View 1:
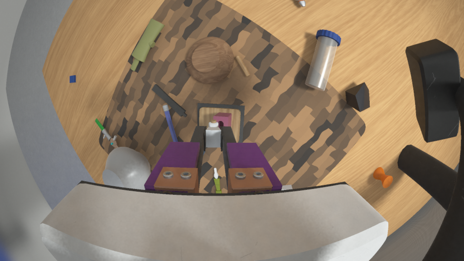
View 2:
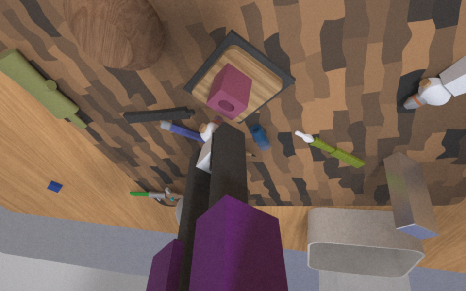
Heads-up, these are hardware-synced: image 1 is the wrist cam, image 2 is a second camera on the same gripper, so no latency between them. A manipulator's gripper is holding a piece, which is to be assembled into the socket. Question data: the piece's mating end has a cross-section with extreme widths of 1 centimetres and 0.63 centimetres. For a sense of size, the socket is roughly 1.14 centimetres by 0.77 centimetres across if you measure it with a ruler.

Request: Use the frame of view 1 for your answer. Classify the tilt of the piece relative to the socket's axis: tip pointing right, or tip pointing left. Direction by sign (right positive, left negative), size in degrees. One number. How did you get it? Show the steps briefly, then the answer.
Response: Tip at (213, 126)
30 mm back along its center line: (213, 134)
If it were straight, that would be at (206, 133)
The difference has a component of 7.1 px right
At about 0.96 px/mm, that's 7.1 / 0.96 = 7.4 mm
Its rear end leans asin(7.4 / 30) = 14° that way, so its tip points left
Answer: -14
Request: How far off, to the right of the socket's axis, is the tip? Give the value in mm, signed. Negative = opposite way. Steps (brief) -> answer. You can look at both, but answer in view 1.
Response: Tip at (213, 126), socket at (220, 125)
Gap along the axis ≈ 6.1 mm
Pushed straight in, it lands at (214, 125)
Its miss has a component of 5.7 px left
Scale that way ≈ 0.81 px/mm
Offset = 5.7 / 0.81 = 7.0 mm
Answer: -7.0
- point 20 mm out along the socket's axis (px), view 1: (216, 129)
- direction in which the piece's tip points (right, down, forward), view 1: [-0.10, -0.29, 0.95]
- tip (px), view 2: (218, 117)
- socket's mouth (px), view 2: (226, 105)
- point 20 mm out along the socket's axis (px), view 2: (220, 129)
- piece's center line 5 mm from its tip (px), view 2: (218, 122)
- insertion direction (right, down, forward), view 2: [0.16, -0.79, 0.59]
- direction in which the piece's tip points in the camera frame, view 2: [0.00, -0.67, 0.74]
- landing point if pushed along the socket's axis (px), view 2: (220, 111)
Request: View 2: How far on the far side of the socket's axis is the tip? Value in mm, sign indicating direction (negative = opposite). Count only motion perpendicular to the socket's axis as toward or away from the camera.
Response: 6.3
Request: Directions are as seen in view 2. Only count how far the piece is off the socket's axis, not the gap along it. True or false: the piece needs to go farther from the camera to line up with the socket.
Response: False
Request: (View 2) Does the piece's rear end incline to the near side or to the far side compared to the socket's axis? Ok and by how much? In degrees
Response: 13° to the near side
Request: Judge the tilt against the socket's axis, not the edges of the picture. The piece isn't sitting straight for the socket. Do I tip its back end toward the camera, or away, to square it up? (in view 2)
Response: Away
